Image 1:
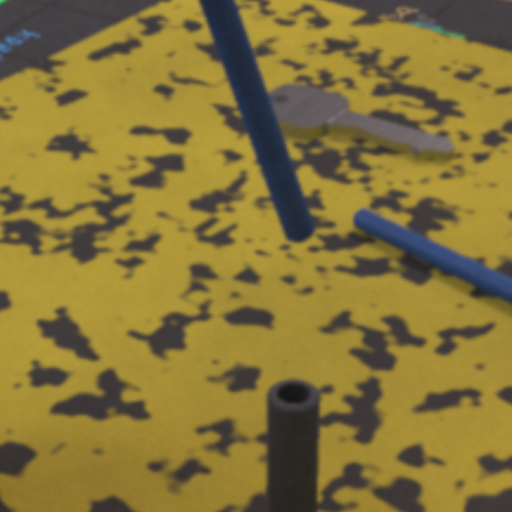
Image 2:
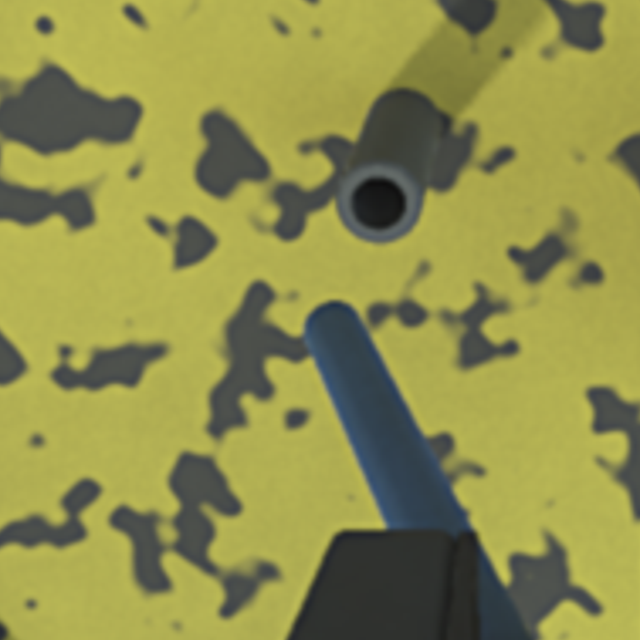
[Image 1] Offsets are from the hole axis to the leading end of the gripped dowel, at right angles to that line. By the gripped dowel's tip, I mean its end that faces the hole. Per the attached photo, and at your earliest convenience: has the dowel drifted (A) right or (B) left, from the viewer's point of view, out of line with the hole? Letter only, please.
A

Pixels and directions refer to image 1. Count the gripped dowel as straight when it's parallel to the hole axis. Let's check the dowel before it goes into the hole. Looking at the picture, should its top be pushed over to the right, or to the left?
Right

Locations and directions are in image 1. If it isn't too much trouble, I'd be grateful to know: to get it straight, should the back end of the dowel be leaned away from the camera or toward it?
Away

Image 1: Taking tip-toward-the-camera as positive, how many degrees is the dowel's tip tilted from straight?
-4 degrees
